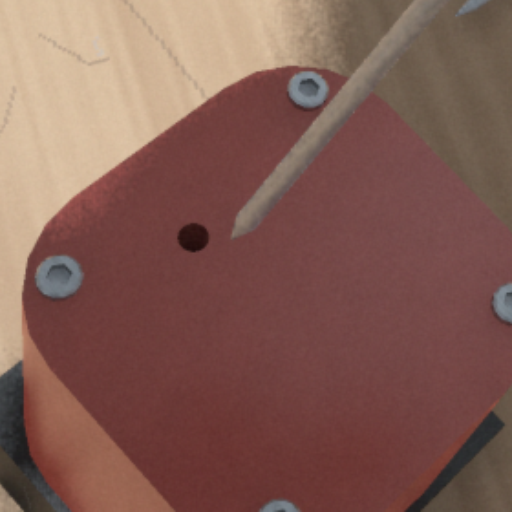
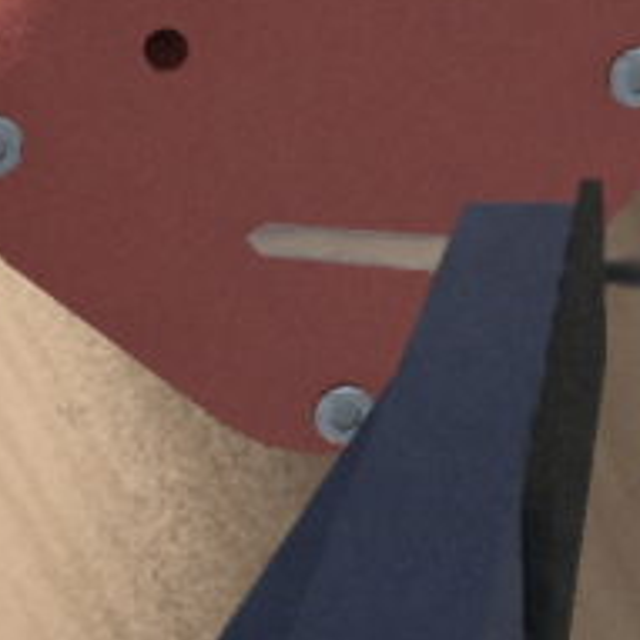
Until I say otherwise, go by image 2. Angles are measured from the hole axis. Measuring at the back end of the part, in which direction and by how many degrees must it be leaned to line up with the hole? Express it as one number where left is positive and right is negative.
+17°
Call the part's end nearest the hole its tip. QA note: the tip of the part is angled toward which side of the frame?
Left
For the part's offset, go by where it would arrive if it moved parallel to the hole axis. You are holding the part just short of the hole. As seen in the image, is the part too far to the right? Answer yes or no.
Yes
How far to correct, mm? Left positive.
2.5 mm
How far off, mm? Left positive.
-2.5 mm
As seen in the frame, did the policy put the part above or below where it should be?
Below
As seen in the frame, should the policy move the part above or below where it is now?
Above
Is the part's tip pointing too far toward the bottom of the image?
Yes
